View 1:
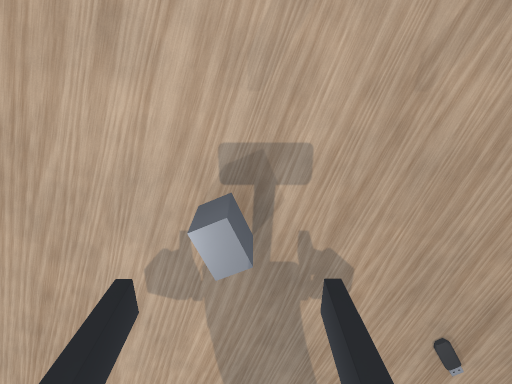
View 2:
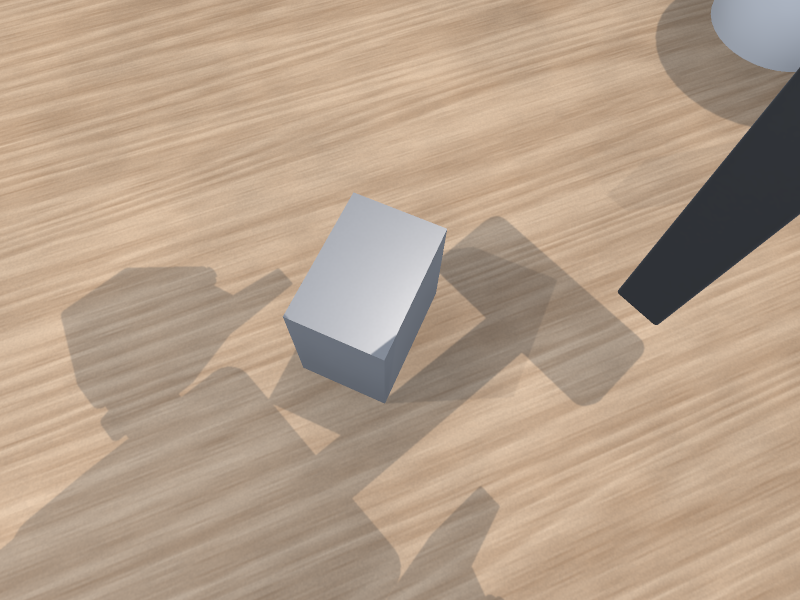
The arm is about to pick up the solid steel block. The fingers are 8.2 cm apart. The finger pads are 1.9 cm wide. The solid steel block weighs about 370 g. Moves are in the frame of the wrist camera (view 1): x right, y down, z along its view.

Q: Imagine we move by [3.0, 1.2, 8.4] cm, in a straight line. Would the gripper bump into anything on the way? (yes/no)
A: yes
